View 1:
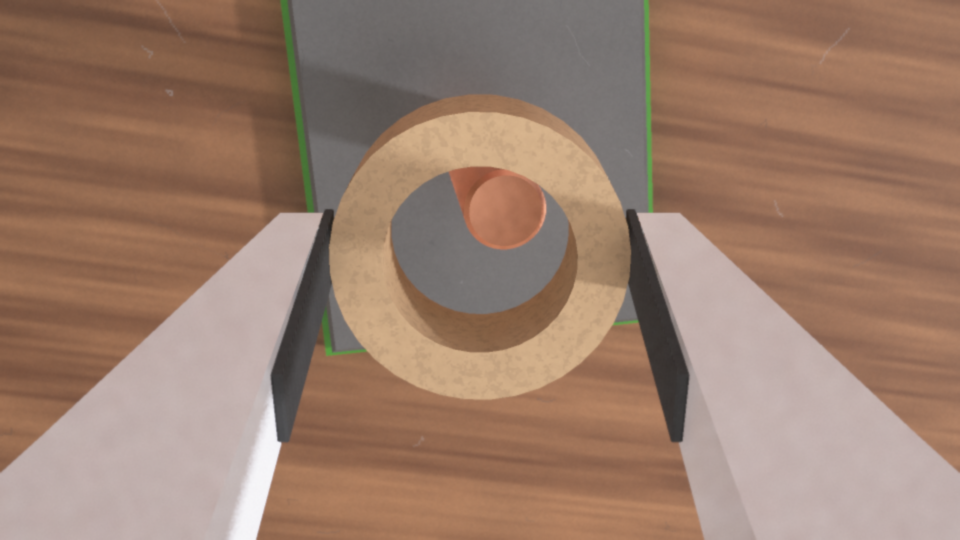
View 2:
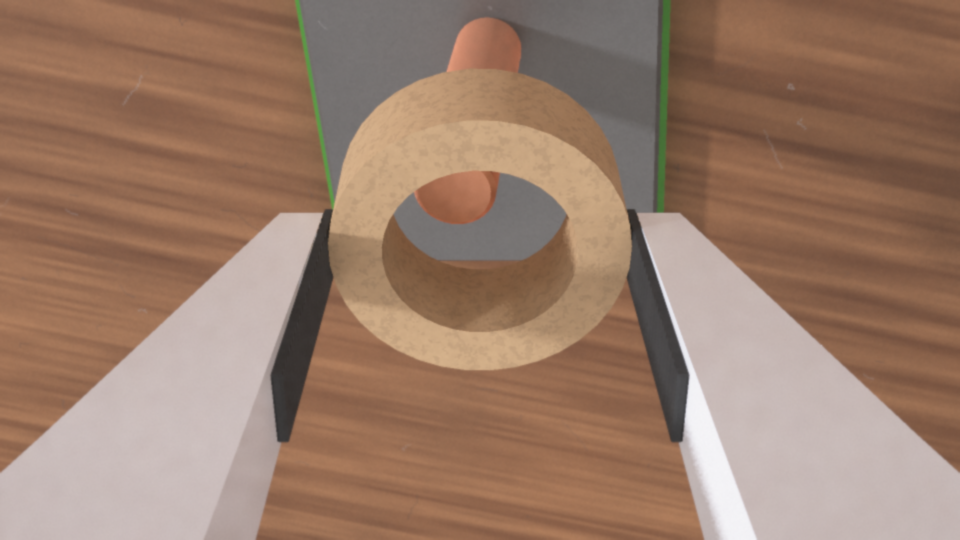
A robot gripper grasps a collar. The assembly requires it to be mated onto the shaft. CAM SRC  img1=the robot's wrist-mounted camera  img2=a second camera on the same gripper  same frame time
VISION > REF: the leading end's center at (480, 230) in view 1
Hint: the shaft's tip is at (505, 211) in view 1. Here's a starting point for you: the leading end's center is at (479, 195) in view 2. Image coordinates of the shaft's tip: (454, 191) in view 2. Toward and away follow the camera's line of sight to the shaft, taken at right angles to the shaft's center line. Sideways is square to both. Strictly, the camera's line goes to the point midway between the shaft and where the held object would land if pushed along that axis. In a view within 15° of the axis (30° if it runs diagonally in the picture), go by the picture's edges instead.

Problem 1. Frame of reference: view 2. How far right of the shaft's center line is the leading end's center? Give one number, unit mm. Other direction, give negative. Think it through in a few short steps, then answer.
Leading end at (479, 195), shaft at (454, 191)
Gap along the axis ≈ 3.4 mm
Pushed straight on, it lands at (482, 182)
Its miss has a component of 26.0 px right
Scale that way ≈ 7.72 px/mm
Offset = 26.0 / 7.72 = 3.4 mm
=> 3.4
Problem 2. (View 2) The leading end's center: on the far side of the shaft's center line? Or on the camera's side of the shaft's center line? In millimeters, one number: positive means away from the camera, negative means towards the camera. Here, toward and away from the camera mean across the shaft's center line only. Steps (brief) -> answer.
View 2: leading end at (479, 195), shaft at (454, 191)
View 1: leading end at (480, 230), shaft at (505, 211)
Let g be the gap along the axis, d the offset away from view 2's camera, and s the offset to the right in view 2
s ≈ 3.4 mm
In view 2 it looks -0.2 mm out along the axis: 0.53 g + 0.85 d - 0.02 s = -0.2
In view 1 it looks 0.8 mm out along the axis: 0.29 g - 0.77 d - 0.57 s = 0.8
Solving: g = 3.4 mm, d = -2.3 mm
=> -2.3
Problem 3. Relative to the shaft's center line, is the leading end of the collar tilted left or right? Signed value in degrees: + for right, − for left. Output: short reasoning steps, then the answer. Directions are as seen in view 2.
Leading end at (479, 195)
10 mm back along its center line: (479, 240)
If it were straight, that would be at (471, 239)
The difference has a component of 8.6 px right
At about 8.42 px/mm, that's 8.6 / 8.42 = 1.0 mm
Its rear end leans asin(1.0 / 10) = 6° that way, so its leading end points left
=> -6
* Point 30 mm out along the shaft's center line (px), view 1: (541, 285)
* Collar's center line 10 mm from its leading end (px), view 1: (480, 253)
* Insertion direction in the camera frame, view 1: [-0.10, -0.31, 0.94]
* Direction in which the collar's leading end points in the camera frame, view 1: [0.00, -0.31, 0.95]
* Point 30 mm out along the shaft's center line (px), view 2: (419, 335)
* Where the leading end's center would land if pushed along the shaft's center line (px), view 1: (477, 223)
